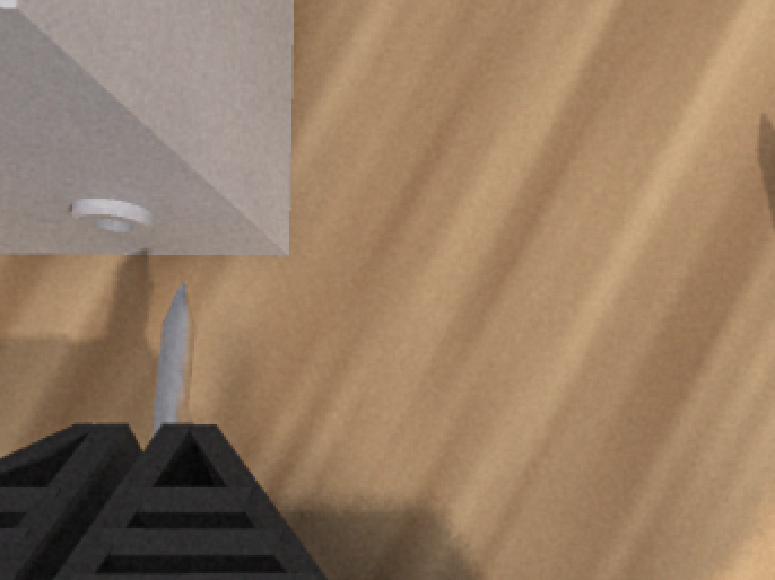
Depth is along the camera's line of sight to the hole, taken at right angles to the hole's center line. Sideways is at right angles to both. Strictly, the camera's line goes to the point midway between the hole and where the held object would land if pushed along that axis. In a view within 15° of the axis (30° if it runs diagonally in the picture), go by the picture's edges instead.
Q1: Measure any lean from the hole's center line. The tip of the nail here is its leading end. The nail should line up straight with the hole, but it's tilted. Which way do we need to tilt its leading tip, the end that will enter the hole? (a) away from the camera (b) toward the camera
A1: b
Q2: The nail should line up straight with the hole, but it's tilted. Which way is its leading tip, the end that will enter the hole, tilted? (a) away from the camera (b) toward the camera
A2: a
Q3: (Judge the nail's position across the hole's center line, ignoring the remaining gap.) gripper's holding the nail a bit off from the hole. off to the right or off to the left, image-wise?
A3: to the right
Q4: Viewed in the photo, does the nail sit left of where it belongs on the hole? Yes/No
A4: No
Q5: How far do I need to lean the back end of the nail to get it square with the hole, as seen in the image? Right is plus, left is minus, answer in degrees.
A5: 4°
